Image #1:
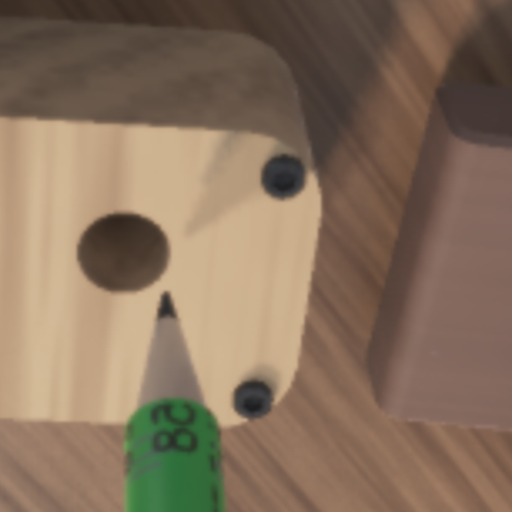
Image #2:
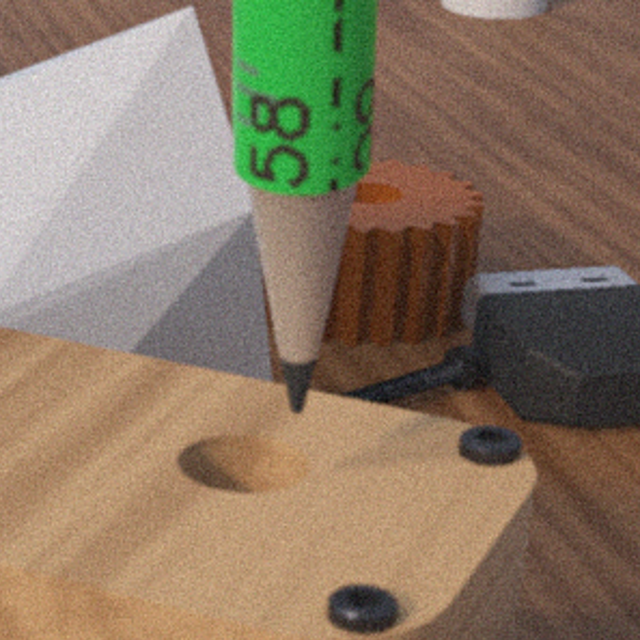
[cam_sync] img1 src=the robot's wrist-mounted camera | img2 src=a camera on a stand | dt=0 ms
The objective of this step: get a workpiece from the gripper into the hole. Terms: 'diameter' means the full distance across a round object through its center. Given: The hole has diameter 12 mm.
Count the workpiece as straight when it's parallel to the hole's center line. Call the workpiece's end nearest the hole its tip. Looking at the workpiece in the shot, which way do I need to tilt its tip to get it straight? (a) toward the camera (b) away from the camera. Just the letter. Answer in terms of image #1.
b
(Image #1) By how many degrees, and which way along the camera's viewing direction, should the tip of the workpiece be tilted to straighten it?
10° away from the camera
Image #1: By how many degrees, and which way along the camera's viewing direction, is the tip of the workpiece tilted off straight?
10° toward the camera
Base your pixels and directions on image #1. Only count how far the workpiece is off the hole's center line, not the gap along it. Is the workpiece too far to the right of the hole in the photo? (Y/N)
Y
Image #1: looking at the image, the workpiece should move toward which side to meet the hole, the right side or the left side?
the left side
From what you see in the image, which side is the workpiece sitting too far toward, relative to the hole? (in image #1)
The right
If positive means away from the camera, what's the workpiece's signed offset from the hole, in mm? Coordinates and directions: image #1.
+2 mm
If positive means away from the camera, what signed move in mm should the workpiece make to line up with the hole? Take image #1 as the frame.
-2 mm
